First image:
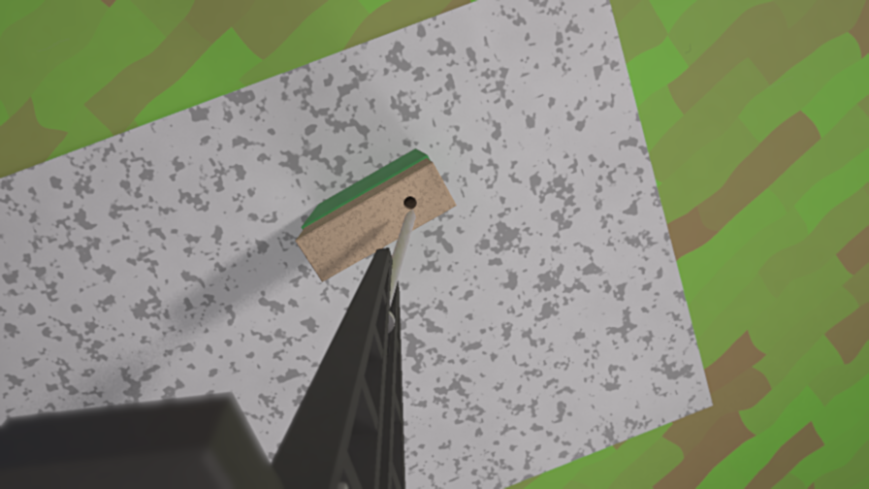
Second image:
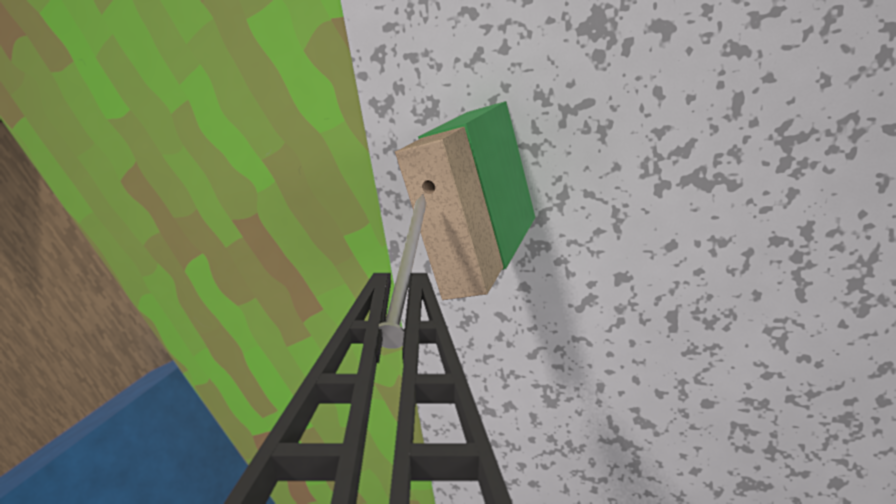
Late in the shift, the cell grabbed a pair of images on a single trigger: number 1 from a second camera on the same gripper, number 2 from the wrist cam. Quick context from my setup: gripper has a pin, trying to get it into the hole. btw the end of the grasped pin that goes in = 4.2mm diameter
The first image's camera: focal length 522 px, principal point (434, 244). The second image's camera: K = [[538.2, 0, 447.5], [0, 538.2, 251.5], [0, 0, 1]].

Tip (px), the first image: (412, 210)
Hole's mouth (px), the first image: (410, 202)
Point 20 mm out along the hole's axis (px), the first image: (413, 210)
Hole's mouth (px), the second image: (428, 187)
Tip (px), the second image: (423, 194)
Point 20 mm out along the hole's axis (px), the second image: (409, 201)
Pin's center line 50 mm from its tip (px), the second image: (403, 278)
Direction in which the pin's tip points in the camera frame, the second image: [0.09, -0.61, 0.79]
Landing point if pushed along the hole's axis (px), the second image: (432, 187)
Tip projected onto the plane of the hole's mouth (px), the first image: (410, 206)

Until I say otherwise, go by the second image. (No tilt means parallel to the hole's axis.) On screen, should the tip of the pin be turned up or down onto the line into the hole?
down

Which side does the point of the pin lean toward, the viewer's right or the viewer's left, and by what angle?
The viewer's left, 13°

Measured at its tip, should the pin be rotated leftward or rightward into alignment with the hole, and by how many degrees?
Rightward, 13°

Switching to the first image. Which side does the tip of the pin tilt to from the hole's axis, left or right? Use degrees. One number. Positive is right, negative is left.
11
